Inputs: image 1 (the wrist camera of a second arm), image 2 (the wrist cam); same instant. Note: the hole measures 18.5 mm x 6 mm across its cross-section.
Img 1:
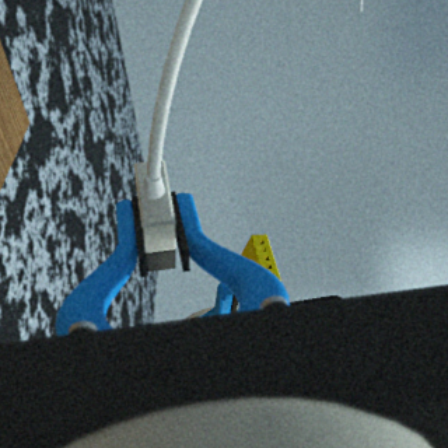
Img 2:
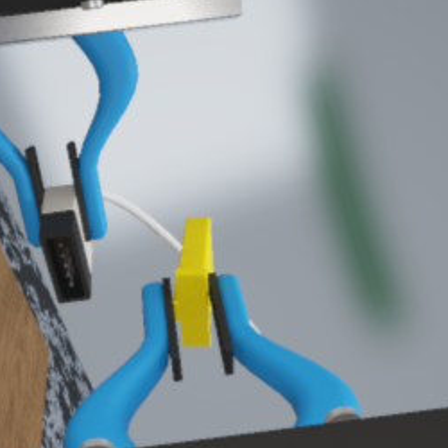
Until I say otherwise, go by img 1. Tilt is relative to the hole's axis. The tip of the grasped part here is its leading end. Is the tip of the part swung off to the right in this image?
Yes.

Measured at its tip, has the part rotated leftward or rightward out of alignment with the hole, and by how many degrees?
Rightward, 10°

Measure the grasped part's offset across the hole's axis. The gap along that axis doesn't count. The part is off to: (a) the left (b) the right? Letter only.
b

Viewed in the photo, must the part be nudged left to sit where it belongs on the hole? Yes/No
Yes
